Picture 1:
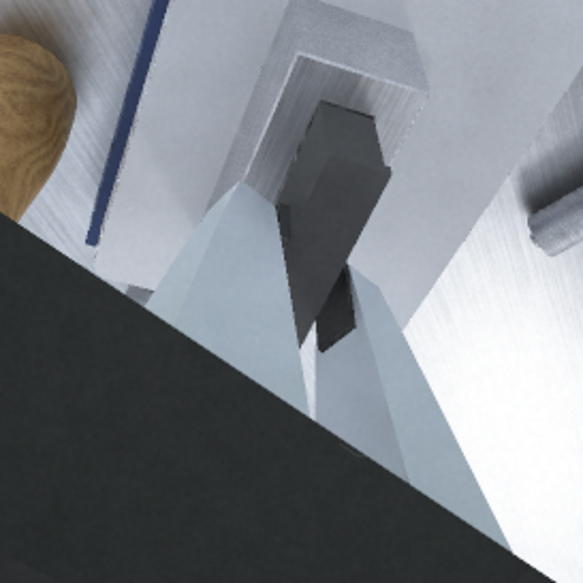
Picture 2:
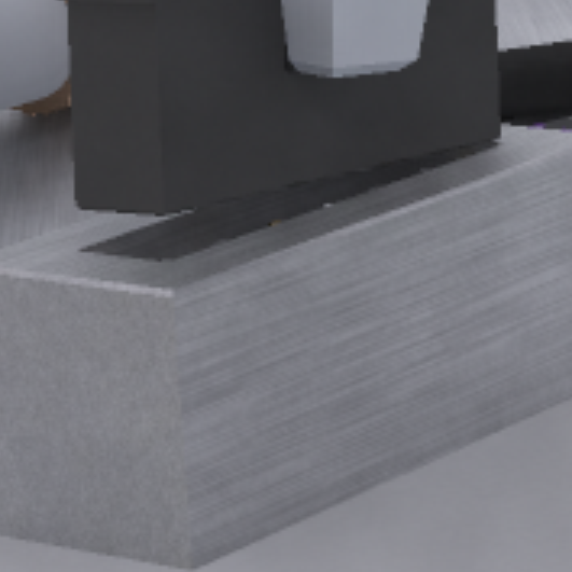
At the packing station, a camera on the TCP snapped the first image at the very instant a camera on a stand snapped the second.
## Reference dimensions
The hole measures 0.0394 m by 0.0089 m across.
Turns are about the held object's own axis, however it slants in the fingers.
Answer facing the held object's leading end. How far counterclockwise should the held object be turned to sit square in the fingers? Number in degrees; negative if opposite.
23
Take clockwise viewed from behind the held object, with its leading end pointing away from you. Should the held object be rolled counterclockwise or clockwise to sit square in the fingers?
clockwise
